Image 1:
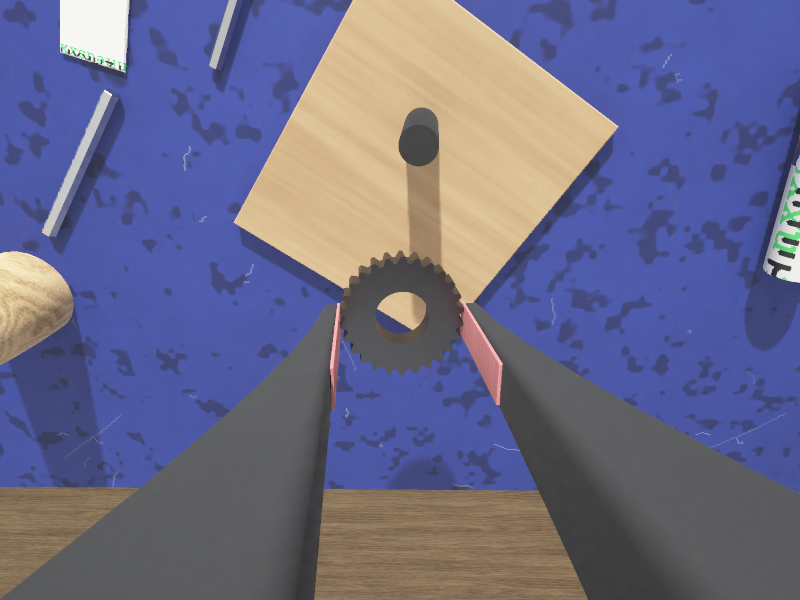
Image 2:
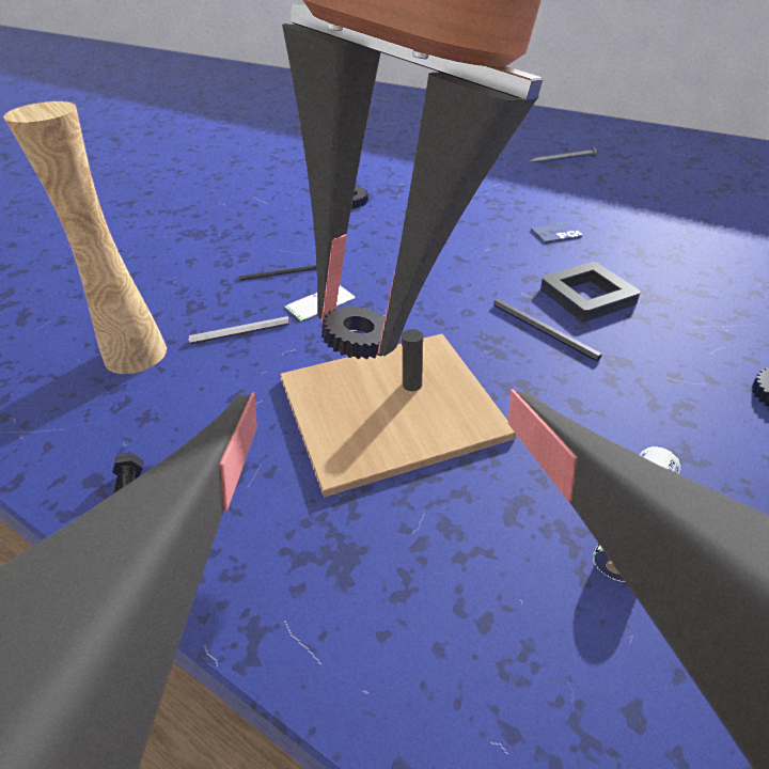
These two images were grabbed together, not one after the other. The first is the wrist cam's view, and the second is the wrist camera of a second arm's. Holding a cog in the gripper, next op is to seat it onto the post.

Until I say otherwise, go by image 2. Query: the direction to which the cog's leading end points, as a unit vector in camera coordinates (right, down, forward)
[-0.17, 0.78, 0.60]
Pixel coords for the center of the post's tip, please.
(412,335)
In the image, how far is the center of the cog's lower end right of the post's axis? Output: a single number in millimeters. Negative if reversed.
-27.1
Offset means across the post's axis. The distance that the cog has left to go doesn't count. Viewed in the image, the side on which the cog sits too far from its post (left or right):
Left
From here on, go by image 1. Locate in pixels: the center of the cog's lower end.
(400,308)
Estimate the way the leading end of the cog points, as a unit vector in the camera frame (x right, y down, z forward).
[-0.08, -0.29, 0.95]
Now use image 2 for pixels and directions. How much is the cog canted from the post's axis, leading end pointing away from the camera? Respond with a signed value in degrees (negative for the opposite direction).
-3
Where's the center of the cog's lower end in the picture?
(356,338)
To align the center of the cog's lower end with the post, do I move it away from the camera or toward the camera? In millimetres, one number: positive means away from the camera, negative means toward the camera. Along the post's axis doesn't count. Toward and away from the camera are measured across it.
+28.8
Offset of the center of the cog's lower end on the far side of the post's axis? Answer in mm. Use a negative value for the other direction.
-28.8
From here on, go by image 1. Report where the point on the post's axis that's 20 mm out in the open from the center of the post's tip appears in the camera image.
(416,162)
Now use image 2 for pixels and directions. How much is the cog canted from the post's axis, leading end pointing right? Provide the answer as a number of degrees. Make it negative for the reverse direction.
-12
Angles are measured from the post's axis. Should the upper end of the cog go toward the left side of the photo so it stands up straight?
Yes
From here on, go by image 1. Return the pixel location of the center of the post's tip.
(418,145)
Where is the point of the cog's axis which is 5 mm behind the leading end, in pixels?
(401,314)
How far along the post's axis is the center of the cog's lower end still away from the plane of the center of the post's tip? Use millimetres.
20.7 mm
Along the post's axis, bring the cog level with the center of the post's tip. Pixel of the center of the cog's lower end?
(404,277)
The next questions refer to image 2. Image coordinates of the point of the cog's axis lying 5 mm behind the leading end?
(358,329)
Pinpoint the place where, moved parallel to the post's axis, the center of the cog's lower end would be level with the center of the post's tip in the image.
(359,373)
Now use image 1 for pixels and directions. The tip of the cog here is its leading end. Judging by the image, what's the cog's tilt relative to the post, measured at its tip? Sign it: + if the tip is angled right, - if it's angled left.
-6°
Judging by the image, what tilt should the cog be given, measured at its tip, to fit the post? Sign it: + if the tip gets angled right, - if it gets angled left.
6°
